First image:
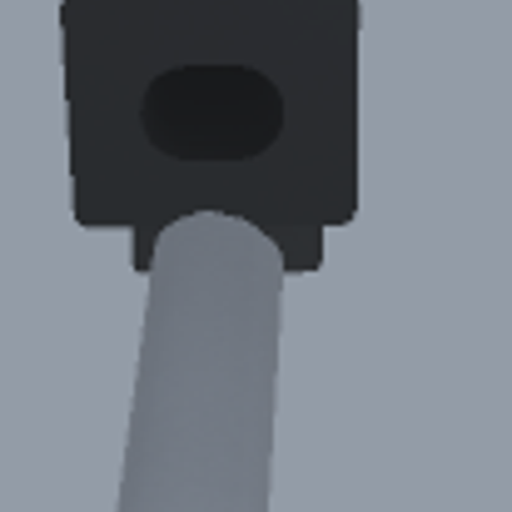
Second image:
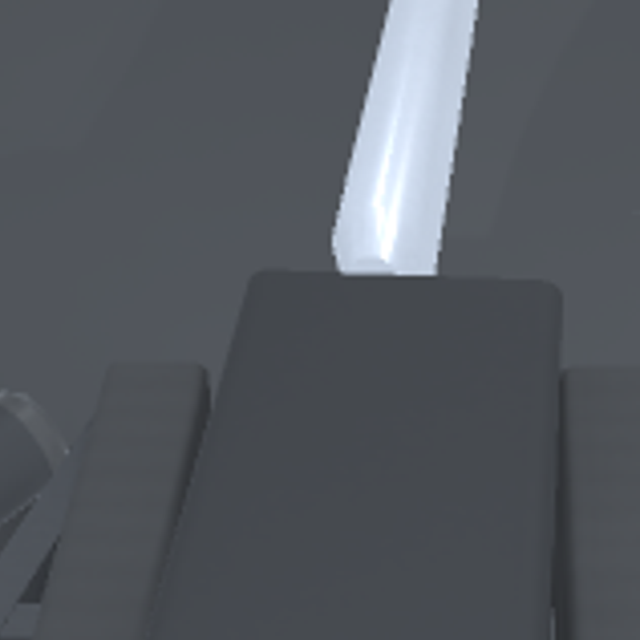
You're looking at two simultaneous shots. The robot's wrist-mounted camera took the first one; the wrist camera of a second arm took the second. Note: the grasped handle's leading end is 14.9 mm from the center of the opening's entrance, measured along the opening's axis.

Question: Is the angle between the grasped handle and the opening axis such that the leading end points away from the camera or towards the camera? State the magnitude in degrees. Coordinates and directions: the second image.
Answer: 1.7 degrees towards
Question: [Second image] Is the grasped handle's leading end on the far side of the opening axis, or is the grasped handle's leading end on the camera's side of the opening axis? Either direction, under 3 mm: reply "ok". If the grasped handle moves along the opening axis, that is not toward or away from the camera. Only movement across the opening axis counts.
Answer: ok
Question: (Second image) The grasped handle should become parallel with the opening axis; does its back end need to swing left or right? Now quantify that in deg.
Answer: 0.4 degrees left
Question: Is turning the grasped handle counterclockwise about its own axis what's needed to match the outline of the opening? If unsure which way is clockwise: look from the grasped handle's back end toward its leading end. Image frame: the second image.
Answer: Yes
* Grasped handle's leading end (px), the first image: [221, 237]
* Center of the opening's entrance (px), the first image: [212, 113]
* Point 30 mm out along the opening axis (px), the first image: [203, 290]
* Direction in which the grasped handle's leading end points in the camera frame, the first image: [0.05, -0.65, 0.76]
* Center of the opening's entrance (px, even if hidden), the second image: [406, 426]
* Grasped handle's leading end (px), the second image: [376, 292]
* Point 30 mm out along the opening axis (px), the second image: [440, 201]
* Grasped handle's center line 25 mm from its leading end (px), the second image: [408, 138]
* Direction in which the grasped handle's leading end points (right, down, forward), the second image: [-0.07, 0.53, -0.85]
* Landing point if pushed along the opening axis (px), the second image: [354, 412]
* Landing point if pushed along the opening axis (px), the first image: [224, 153]
